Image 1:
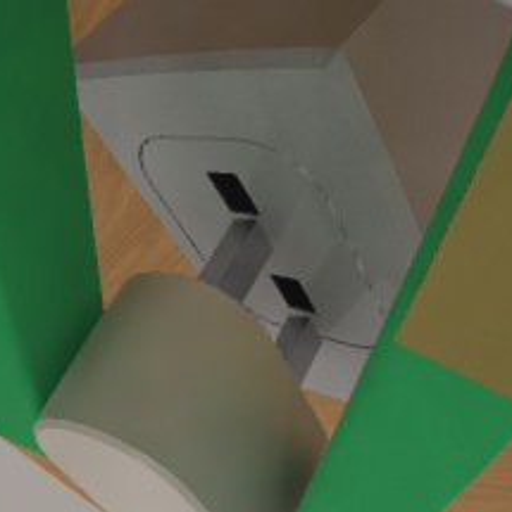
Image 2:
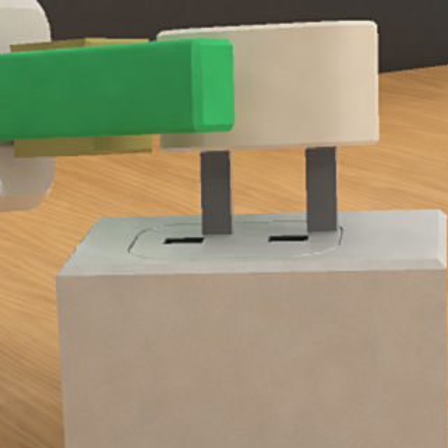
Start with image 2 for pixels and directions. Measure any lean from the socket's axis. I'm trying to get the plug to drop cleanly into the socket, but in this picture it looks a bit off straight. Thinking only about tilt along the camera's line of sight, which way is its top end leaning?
Away from the camera

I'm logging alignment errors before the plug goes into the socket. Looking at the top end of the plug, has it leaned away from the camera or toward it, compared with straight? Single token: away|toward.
away

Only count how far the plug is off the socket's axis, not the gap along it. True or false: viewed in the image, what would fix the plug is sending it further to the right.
False

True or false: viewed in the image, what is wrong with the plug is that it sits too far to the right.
True

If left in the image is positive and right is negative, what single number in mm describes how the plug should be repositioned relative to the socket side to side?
+7.2 mm
